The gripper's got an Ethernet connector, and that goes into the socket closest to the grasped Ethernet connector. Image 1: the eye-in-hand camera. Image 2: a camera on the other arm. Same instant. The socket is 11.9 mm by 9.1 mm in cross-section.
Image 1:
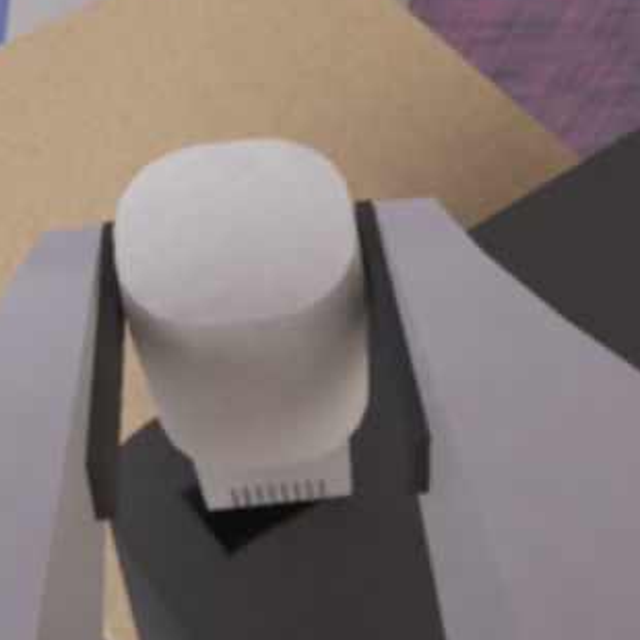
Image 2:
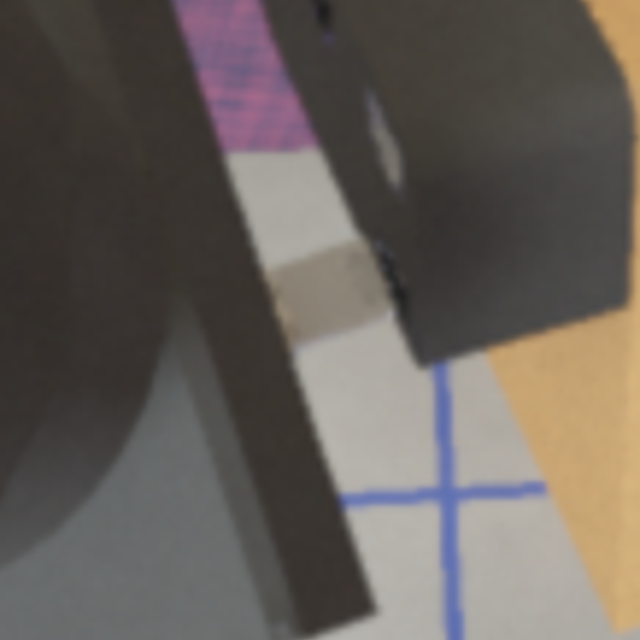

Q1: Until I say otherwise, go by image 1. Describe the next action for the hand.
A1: Tilt the Ethernet connector's back end 4 degrees right and 5 degrees away from the camera, pivoting on its leading end. Twist it 31 degrees counterclockwise, as seen from its back end. Move the Ethernet connector 1 mm left and 1 mm toward the camera. Then guide it straight in.
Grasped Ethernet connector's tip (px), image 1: (276, 465)
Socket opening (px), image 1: (264, 487)
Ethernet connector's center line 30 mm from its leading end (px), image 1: (241, 271)
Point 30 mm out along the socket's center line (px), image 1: (260, 269)
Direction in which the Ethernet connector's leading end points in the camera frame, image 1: [0.09, 0.49, 0.87]
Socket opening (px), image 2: (394, 279)
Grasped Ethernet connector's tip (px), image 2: (375, 277)
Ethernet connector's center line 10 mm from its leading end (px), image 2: (311, 300)
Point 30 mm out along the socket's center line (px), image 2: (189, 337)
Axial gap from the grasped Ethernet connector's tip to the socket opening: 2 mm
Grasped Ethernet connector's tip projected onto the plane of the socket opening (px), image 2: (391, 273)
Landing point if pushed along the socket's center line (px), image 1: (276, 478)

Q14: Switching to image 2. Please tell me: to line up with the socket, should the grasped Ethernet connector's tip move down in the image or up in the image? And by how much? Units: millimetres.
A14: Down, 1 mm

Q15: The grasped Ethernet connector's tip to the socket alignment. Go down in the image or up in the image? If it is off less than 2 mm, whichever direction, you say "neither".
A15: neither
